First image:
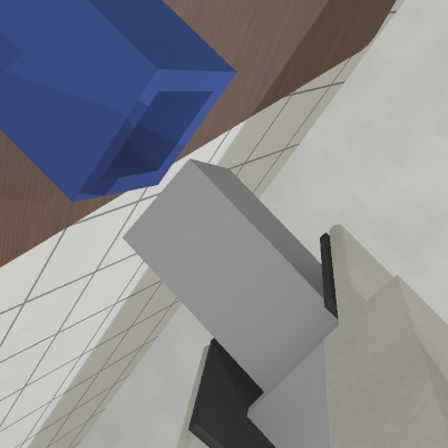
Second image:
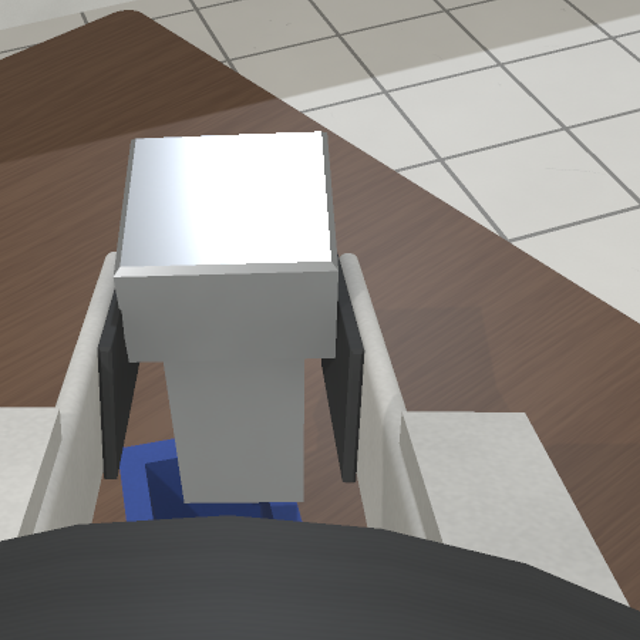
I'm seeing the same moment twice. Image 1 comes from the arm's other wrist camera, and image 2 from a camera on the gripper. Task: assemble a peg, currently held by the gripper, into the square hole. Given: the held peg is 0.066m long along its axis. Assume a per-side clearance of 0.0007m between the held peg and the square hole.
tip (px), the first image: (177, 201)
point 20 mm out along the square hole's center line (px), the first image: (221, 196)
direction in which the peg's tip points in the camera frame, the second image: [0.07, 0.68, 0.73]
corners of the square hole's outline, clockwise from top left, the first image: (158, 91), (213, 91), (158, 170), (99, 180)

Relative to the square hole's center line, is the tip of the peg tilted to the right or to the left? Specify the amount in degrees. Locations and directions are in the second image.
left, 0.8°

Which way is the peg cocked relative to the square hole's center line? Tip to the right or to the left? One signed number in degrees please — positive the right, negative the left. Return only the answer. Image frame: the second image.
-0.8
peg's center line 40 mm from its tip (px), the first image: (299, 331)
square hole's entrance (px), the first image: (158, 134)

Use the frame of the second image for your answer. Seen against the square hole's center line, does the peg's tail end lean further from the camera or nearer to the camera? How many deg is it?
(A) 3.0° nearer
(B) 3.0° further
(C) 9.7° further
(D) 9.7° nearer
A
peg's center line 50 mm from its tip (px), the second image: (231, 272)
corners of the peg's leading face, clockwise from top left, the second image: (189, 409), (299, 407), (303, 501), (184, 503)
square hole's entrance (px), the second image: (208, 498)
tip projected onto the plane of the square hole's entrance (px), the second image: (247, 492)
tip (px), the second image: (244, 453)

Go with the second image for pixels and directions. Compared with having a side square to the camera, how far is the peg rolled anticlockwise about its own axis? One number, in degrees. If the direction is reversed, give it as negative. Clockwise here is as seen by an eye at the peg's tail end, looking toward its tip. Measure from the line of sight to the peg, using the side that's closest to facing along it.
-3.5
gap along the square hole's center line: 12.8 mm

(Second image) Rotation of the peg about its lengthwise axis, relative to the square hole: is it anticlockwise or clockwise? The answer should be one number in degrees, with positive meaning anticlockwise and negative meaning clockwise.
-11.1

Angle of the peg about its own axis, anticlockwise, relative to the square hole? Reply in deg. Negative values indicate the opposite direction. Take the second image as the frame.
-11.1
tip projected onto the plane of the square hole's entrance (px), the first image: (138, 162)

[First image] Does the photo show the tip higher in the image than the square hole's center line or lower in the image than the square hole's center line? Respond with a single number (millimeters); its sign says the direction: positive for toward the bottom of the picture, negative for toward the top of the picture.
7.5

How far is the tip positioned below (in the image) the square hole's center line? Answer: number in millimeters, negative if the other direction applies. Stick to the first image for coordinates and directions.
7.5

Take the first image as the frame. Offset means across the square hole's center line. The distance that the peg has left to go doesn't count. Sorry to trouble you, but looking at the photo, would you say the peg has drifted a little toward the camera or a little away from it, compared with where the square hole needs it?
away

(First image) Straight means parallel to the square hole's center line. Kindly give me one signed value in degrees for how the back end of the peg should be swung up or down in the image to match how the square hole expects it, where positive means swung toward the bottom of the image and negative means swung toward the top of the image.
-1.8°

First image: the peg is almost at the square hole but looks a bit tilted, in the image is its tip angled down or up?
its tip is angled up.
